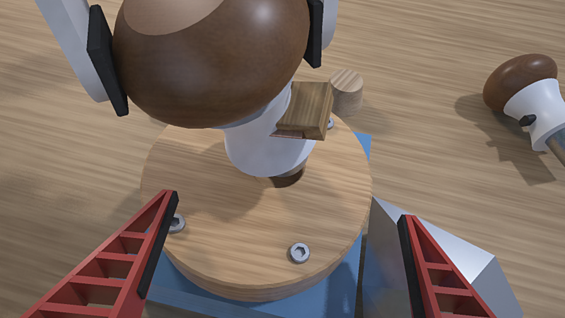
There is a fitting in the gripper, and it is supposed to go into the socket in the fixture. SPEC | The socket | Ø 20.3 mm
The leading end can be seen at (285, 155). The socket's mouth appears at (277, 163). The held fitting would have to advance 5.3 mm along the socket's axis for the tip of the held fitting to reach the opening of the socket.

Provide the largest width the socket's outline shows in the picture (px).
54 px
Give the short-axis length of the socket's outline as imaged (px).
45 px
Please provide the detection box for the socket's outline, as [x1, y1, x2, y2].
[250, 142, 304, 187]
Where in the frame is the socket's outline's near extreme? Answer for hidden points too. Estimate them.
(275, 187)
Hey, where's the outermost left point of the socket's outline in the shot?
(250, 161)
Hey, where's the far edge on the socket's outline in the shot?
(279, 142)
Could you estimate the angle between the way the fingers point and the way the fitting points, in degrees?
25°
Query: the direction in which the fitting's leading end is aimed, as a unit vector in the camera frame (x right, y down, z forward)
[0.27, 0.41, 0.87]
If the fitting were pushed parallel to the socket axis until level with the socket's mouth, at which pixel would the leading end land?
(284, 163)
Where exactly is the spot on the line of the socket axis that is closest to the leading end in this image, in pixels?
(278, 155)
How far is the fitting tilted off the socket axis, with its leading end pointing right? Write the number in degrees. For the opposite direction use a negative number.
+18
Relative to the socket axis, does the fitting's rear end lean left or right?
left
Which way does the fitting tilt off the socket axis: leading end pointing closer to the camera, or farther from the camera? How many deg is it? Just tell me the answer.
farther, 10°
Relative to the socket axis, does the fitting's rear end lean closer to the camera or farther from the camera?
closer
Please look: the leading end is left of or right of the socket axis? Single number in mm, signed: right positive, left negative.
+2.7
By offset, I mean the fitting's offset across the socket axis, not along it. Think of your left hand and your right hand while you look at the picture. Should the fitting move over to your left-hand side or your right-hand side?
It should move over to the left-hand side.
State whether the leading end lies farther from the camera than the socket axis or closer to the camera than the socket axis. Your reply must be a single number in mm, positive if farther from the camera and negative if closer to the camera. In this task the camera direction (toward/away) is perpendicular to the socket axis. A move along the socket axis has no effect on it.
+0.5
